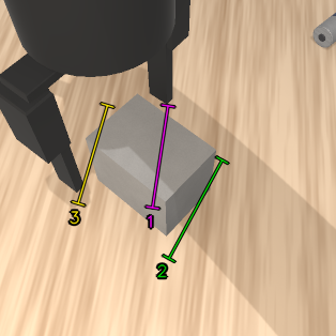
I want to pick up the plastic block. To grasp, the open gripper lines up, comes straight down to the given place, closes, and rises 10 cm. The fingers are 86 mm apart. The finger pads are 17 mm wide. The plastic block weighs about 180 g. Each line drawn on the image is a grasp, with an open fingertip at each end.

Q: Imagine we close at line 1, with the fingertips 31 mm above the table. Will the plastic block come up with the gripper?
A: No
